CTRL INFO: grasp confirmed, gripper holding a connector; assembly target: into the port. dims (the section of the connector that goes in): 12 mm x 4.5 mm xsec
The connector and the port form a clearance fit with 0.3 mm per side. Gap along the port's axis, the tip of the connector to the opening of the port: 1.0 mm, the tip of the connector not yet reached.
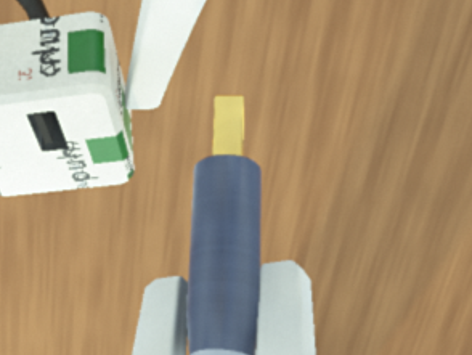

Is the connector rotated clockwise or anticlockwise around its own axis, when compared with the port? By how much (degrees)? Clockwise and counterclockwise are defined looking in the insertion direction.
clockwise, 2°
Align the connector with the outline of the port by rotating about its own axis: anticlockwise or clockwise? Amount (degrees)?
anticlockwise, 2°
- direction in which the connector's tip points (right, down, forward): [0.14, -0.86, 0.49]
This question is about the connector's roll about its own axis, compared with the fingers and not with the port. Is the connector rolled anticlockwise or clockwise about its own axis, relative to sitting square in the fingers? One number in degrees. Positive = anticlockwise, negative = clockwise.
-23
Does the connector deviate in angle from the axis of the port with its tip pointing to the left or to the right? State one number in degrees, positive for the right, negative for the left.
7
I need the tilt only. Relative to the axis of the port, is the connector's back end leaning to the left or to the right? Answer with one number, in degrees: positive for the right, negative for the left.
-7
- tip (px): (229, 115)
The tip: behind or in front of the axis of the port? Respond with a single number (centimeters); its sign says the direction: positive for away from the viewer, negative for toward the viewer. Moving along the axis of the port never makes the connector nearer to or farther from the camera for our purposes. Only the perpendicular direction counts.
-0.32
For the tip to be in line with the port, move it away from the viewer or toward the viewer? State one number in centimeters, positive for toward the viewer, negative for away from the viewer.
-0.32
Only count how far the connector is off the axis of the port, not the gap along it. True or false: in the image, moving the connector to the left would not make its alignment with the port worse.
True
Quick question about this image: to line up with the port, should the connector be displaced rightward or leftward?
It should be displaced leftward.
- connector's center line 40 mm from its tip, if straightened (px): (259, 350)
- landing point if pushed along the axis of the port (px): (229, 109)
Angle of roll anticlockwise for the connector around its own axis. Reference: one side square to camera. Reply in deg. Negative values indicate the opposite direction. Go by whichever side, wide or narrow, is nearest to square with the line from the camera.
1
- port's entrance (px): (48, 131)
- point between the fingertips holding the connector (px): (225, 276)
